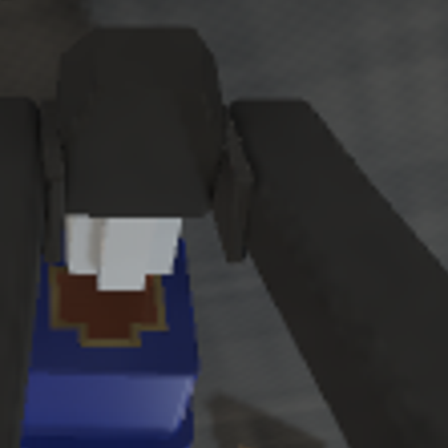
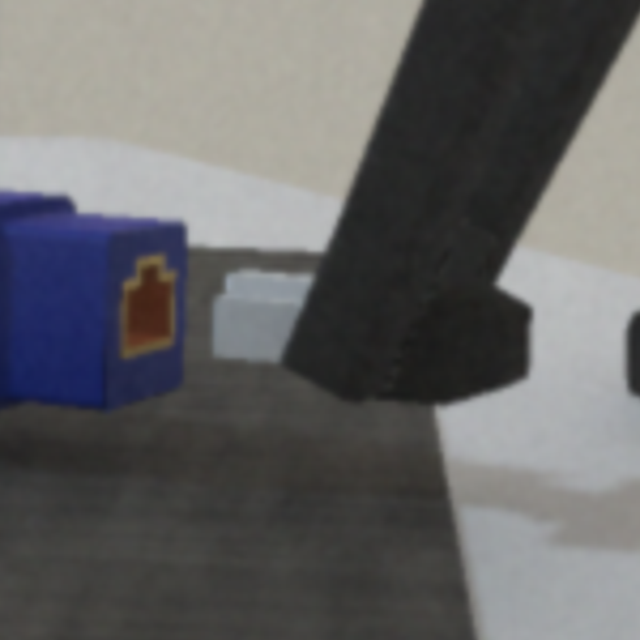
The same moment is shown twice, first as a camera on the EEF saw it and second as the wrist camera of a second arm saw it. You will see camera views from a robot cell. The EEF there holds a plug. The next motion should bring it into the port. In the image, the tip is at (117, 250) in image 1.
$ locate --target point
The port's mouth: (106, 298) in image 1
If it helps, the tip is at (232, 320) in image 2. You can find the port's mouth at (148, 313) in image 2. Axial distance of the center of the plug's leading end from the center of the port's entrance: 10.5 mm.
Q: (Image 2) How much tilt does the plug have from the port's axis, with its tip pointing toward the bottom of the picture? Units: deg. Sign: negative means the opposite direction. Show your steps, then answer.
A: Tip at (232, 320)
30 mm back along its center line: (488, 343)
If it were straight, that would be at (485, 345)
The difference has a component of 1.9 px toward the top of the picture
At about 9.24 px/mm, that's 1.9 / 9.24 = 0.2 mm
Its tail end leans asin(0.2 / 30) = 0° that way
So: 0
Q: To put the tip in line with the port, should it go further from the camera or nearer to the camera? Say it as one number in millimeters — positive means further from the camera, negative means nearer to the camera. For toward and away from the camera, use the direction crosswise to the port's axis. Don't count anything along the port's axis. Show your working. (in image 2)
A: Image 2: tip at (232, 320), port at (148, 313)
Image 1: tip at (117, 250), port at (106, 298)
Let g be the gap along the axis, d the offset away from image 2's camera, and s the offset downward in image 2
s ≈ -0.1 mm
In image 2 it looks 9.5 mm out along the axis: 0.9 g + 0.43 d = 9.5
In image 1 it looks 0.0 mm across the axis (right is positive): -0.99 d - 0.1 s = 0.0
Solving: g = 10.6 mm, d = 0.0 mm
So: 0.0
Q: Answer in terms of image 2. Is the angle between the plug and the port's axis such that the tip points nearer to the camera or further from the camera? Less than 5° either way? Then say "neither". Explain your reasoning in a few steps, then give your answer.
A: Tip at (232, 320)
30 mm back along its center line: (488, 343)
If it were straight, that would be at (485, 345)
The difference has a component of 3.0 px further from the camera
At about 2.79 px/mm, that's 3.0 / 2.79 = 1.1 mm
Its tail end leans asin(1.1 / 30) = 2° that way, so its tip points nearer to the camera
So: neither
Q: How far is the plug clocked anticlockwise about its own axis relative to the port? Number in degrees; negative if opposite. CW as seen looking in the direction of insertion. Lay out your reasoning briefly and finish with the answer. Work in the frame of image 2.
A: Across its tip, its midline runs from (230, 359) to (233, 282)
Matched to the port, that would run from (230, 359) to (233, 282)
So it's rolled about 0°
So: 0
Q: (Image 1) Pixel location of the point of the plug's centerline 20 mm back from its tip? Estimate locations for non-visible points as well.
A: (134, 142)
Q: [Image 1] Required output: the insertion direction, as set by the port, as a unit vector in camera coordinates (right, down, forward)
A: [-0.05, 0.68, 0.73]
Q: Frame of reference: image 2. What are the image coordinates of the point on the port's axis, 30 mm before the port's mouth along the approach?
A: (394, 337)
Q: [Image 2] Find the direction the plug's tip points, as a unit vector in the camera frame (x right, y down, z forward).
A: [-0.93, -0.06, 0.36]
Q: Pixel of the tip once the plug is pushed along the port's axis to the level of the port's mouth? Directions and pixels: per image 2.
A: (148, 312)
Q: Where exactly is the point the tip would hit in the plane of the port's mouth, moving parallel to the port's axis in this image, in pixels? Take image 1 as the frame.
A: (106, 298)
